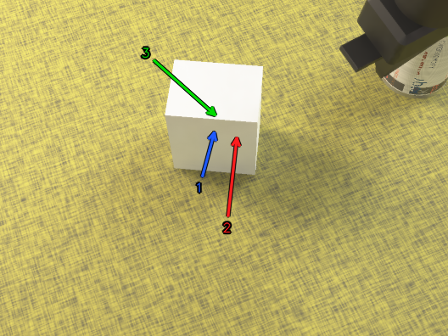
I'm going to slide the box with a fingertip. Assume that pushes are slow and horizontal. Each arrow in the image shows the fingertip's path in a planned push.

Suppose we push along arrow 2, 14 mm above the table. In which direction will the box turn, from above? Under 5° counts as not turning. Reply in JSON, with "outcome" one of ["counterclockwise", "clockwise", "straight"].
{"outcome": "counterclockwise"}
